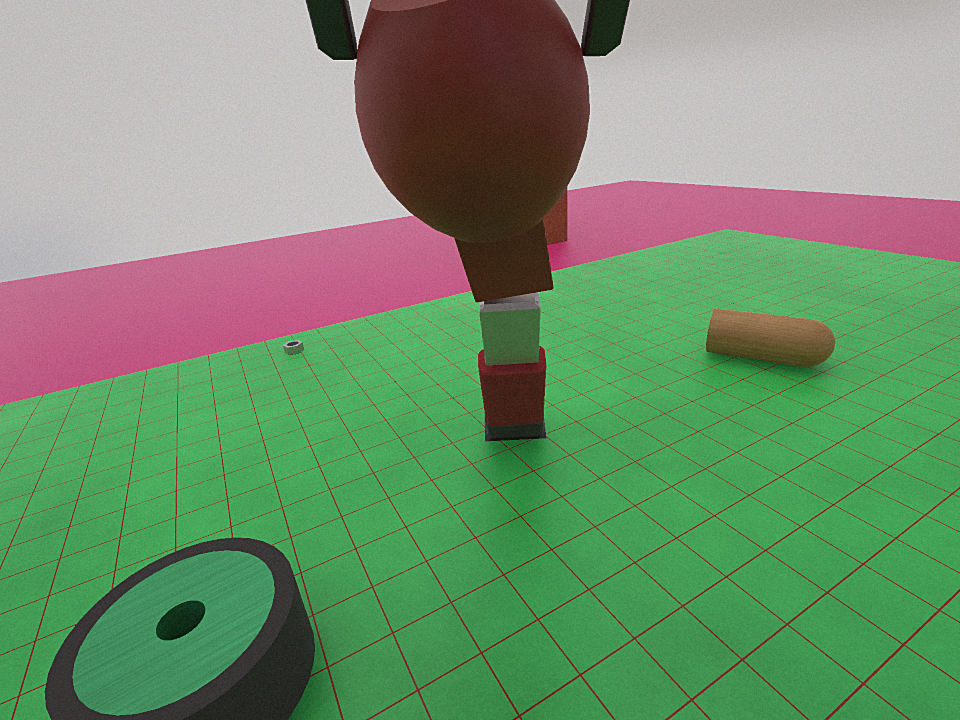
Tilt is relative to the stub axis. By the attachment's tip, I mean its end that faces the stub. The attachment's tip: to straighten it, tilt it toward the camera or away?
Away, by 3°.
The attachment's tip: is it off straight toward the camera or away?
Toward, by 3°.
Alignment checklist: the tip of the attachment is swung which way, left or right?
right
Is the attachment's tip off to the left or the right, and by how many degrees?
The right, 8°
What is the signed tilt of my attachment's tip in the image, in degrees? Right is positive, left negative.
8°
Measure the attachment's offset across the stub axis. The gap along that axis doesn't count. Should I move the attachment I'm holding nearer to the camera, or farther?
I should move it nearer.
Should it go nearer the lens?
Yes
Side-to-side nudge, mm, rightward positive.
-1 mm
